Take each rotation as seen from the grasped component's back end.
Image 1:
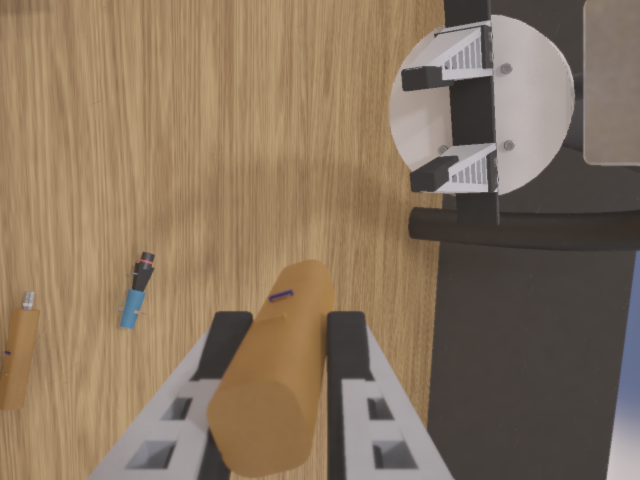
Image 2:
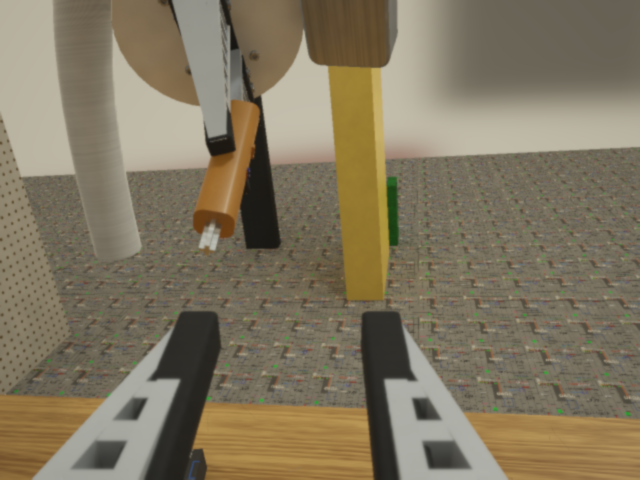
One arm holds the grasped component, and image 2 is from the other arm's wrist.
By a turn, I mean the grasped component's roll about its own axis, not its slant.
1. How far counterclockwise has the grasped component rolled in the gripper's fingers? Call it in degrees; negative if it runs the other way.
18
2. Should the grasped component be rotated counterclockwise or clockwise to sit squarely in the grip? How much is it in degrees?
clockwise, 18°
